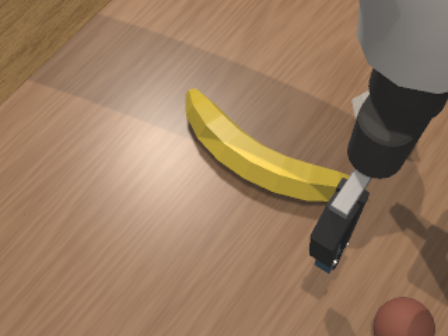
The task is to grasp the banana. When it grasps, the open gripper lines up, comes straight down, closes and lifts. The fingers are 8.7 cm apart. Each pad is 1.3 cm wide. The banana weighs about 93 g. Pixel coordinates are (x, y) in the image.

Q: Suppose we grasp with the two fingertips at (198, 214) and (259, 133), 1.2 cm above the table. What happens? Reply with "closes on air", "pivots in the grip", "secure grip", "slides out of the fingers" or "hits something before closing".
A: secure grip
